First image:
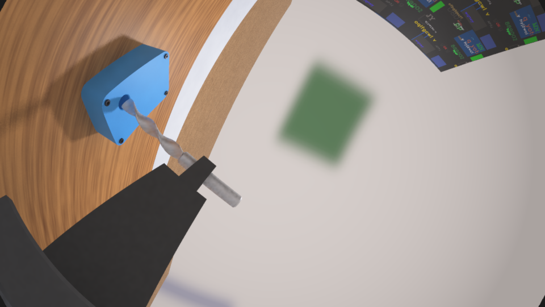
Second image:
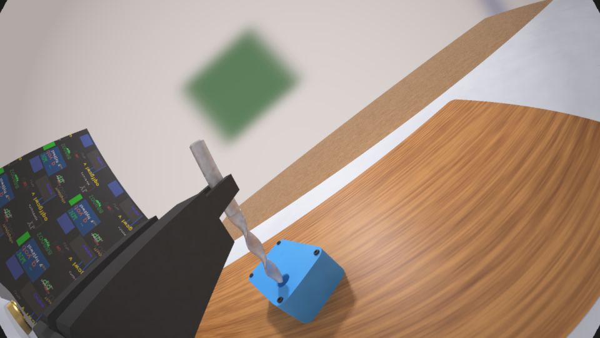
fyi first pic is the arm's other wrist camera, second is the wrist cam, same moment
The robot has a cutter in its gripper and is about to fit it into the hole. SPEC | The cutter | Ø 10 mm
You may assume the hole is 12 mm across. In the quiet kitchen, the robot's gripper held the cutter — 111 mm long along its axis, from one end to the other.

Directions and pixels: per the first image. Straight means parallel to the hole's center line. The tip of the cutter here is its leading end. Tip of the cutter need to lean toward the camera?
No
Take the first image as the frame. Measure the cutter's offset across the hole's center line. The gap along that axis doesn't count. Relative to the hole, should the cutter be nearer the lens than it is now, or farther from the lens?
Farther
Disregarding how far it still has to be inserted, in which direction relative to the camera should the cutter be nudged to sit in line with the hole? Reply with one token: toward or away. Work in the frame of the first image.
away
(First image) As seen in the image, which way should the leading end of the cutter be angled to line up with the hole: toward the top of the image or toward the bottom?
bottom
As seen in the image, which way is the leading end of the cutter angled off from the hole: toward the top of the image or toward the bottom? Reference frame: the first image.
top
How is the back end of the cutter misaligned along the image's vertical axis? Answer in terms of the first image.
Tilted down
